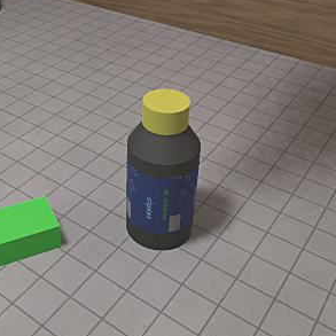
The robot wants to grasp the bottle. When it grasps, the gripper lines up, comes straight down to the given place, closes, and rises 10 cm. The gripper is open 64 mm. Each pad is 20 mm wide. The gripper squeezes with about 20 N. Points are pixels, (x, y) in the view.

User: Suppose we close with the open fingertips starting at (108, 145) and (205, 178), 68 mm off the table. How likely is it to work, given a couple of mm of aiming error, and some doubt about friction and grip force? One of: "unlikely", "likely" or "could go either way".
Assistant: could go either way
